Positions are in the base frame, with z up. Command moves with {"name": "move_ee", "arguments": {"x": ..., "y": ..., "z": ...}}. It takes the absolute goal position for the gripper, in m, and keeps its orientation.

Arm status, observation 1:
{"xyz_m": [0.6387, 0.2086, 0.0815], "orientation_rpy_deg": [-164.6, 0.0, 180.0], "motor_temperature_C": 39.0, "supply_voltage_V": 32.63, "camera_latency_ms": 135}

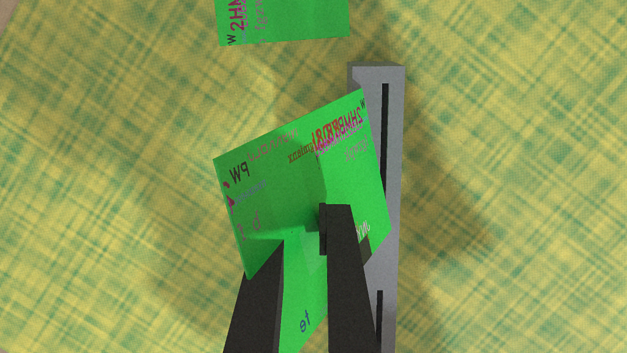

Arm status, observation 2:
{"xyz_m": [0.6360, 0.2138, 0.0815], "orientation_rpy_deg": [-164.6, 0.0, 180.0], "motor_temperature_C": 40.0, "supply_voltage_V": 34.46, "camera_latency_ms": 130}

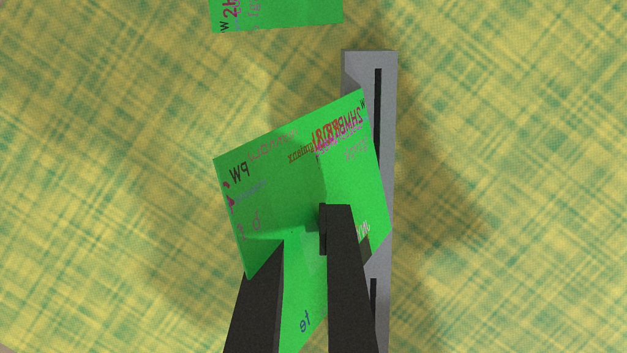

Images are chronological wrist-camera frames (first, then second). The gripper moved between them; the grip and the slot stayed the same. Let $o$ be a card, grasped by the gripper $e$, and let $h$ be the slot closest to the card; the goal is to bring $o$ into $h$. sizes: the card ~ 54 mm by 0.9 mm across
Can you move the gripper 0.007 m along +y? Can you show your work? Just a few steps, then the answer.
Now at [0.6360, 0.2138, 0.0815]
Move by [0.0000, 0.0070, 0.0000]
x: 0.6360 + 0.0000 = 0.6360
y: 0.2138 + 0.0070 = 0.2208
z: 0.0815 + 0.0000 = 0.0815
=> {"name": "move_ee", "arguments": {"x": 0.6360, "y": 0.2208, "z": 0.0815}}
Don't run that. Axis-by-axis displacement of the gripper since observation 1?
[-0.0027, 0.0052, 0.0000]
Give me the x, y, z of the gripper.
[0.6360, 0.2138, 0.0815]
